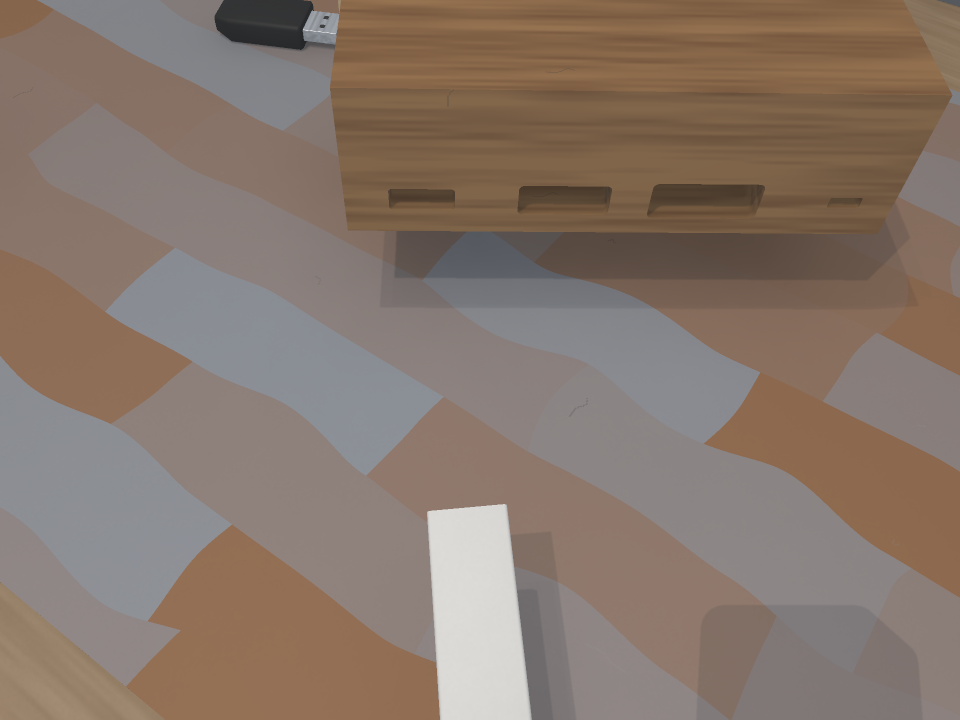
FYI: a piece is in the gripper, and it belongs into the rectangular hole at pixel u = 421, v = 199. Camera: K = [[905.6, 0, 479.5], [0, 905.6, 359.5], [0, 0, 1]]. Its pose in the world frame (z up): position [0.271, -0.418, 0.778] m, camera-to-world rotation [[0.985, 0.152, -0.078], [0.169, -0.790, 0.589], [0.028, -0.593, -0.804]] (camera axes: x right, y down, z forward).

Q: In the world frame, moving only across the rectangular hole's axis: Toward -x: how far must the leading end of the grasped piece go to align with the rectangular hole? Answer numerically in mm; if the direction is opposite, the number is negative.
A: 10.0

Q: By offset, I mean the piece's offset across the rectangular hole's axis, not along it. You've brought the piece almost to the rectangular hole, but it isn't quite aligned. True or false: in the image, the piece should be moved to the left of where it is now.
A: True

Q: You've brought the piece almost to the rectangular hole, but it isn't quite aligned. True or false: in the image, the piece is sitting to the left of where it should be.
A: False

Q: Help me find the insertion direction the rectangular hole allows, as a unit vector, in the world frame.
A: [-0.19, 0.98, 0.00]

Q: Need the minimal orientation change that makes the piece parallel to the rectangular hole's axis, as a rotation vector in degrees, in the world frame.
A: [-2, 0, -4]

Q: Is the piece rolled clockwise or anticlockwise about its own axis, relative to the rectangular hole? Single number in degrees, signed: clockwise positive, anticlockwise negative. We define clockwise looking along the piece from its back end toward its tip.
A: -3

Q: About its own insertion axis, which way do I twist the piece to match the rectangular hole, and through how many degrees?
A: Clockwise, through 3 degrees.

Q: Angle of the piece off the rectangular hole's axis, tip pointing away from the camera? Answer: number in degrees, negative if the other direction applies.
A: -2

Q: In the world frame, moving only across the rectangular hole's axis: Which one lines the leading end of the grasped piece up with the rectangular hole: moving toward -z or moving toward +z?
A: +z

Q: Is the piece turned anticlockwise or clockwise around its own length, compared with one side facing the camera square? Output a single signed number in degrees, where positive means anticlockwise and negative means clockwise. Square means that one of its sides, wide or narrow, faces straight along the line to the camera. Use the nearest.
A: 0

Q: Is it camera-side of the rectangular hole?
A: No.

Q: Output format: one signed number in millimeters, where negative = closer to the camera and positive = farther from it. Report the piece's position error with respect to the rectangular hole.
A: 6.3
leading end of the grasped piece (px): [467, 514]
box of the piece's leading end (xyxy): [426, 503, 507, 524]
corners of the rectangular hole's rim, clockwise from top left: [387, 188], [455, 189], [454, 209], [389, 209]
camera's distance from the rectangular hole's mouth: 22.0 cm
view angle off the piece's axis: 66°
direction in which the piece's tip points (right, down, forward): [-0.09, -0.83, 0.55]
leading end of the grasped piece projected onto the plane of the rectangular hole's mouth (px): [464, 219]
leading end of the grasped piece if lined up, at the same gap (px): [413, 498]
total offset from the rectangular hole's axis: 12.1 mm
